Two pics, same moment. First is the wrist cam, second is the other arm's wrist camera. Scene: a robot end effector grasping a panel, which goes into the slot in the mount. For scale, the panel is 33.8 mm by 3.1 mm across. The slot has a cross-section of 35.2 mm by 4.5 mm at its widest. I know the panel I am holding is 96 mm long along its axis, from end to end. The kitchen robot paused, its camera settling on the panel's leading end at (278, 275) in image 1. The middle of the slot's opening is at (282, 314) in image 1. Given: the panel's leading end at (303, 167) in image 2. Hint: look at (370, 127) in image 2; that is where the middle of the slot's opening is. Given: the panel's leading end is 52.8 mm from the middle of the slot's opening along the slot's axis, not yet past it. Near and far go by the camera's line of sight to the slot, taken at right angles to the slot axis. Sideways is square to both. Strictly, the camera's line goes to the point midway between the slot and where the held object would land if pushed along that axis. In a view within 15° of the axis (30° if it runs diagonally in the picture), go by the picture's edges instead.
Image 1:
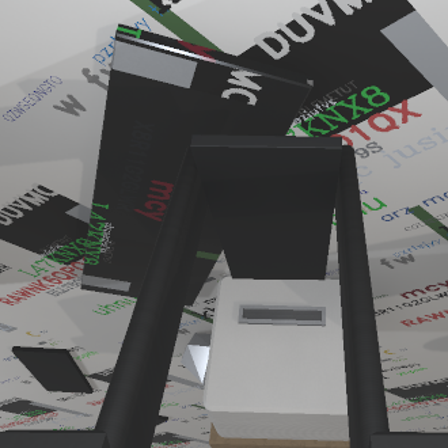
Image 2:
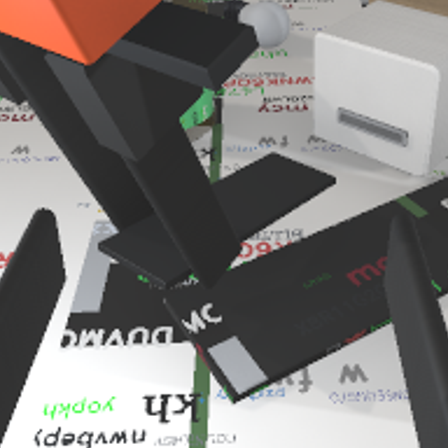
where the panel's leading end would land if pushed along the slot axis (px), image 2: (371, 117)
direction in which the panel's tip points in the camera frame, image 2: [0.63, -0.36, 0.69]
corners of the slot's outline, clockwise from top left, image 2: (340, 112), (402, 135), (402, 143), (339, 120)
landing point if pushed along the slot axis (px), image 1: (281, 327)
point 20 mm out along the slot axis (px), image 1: (281, 296)
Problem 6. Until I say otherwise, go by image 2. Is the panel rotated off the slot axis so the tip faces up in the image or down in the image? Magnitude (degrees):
5° down
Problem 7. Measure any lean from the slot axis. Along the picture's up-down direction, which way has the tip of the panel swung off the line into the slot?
Downward
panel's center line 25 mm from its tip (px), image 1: (276, 251)
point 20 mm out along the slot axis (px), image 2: (346, 145)
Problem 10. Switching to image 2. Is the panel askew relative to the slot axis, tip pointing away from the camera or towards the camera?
away
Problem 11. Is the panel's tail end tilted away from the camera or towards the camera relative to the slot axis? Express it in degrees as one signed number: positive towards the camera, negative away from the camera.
+5
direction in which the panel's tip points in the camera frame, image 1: [-0.02, 0.54, 0.84]
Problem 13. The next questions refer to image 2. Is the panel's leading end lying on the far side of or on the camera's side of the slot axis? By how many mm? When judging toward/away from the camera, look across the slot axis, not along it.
4.3 mm to the camera's side
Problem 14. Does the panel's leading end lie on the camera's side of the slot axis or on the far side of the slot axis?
camera's side
